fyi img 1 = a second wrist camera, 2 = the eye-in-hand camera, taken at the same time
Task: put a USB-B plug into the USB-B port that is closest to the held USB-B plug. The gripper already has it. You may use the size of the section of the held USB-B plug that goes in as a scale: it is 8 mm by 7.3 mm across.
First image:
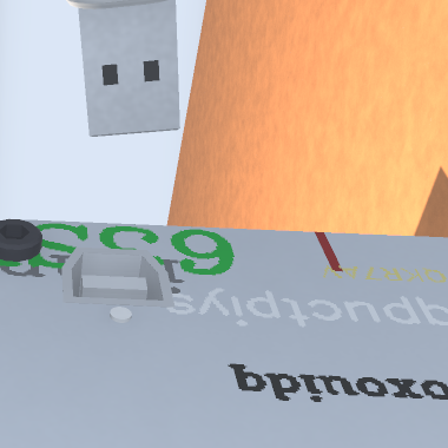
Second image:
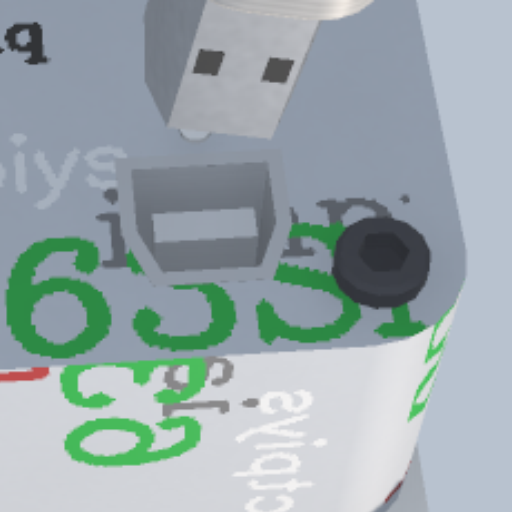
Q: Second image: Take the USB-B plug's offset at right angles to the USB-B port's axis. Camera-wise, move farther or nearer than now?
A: Farther
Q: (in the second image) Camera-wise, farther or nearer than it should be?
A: Nearer
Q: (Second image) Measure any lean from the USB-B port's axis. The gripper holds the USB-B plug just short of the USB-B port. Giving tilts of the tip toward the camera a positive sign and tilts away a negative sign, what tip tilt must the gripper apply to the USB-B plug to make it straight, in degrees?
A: +1.8°
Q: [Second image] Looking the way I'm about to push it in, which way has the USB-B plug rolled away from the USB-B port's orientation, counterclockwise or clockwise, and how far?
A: Clockwise, 4.3°.
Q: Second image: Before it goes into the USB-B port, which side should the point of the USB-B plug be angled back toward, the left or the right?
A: It should be angled back toward the right.
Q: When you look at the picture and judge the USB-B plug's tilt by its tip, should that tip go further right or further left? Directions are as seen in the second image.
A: The tip should go further right.
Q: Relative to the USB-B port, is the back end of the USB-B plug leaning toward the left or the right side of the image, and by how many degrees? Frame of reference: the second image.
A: Toward the right side, 9.8 degrees
